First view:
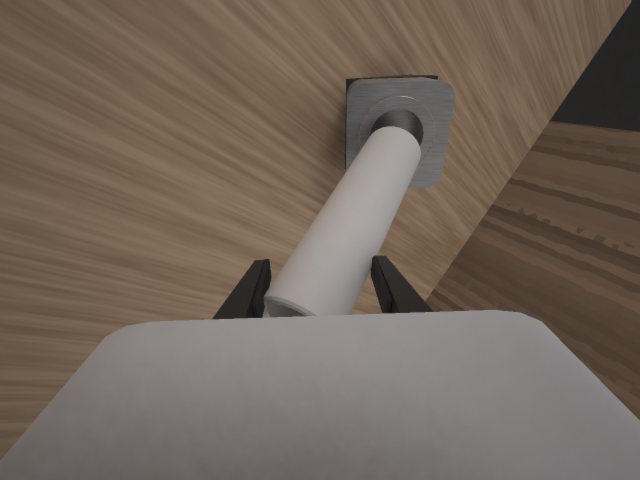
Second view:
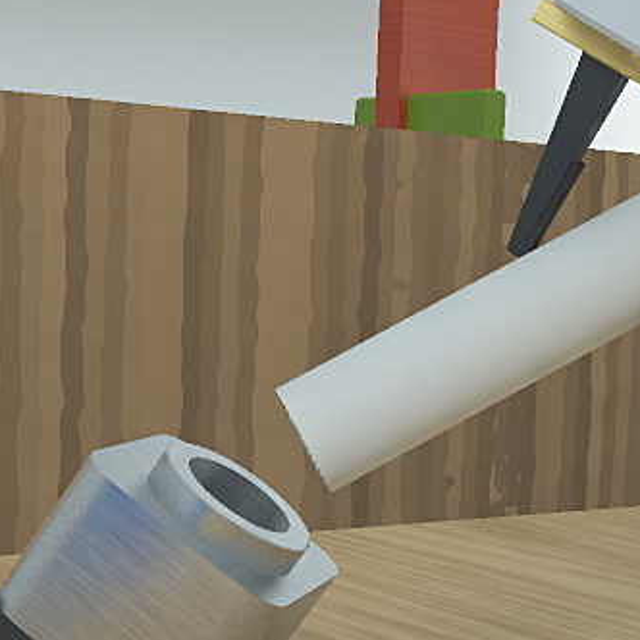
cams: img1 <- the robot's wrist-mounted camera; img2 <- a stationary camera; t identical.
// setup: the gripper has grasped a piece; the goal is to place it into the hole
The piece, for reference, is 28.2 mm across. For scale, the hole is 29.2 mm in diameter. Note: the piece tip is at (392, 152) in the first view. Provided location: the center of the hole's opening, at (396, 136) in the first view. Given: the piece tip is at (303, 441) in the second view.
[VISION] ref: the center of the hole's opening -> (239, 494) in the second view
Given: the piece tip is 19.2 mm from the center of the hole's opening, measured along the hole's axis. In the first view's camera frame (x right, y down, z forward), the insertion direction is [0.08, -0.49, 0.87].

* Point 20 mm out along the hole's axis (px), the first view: (402, 145)
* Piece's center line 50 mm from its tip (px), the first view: (356, 218)
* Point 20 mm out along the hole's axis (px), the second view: (286, 429)
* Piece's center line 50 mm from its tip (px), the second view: (485, 342)
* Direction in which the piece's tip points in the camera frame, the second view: [-0.88, 0.48, -0.07]
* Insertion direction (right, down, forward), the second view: [-0.58, 0.79, 0.22]
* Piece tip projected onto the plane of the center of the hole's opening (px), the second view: (258, 503)
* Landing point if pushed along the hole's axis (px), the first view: (387, 143)
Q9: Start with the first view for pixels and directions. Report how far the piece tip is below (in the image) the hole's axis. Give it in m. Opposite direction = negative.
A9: 0.0038
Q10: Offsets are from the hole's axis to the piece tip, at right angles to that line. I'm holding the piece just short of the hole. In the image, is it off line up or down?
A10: down
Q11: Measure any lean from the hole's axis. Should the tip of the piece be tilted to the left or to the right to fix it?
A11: The tip should be tilted to the left.
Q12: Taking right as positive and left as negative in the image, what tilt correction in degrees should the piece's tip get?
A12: -22.0°
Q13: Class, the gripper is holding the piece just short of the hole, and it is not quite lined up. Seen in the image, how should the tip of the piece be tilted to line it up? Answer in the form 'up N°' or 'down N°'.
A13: down 19.4°
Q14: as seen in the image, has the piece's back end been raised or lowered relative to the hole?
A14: it's been lowered.
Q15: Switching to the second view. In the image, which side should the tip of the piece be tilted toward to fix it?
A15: Right
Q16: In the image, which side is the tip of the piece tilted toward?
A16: Left
